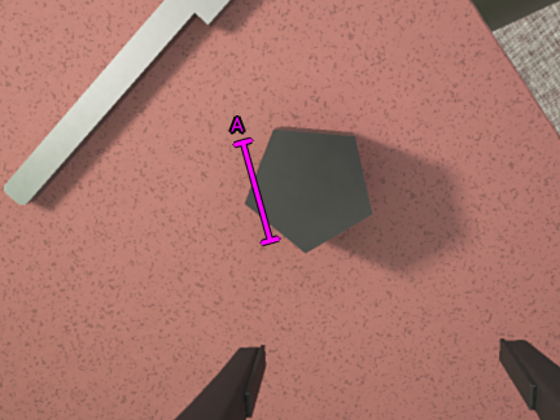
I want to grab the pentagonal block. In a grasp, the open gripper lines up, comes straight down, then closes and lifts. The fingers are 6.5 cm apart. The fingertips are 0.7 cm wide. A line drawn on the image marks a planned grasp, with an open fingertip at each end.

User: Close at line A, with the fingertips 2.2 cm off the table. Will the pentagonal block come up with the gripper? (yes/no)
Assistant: no
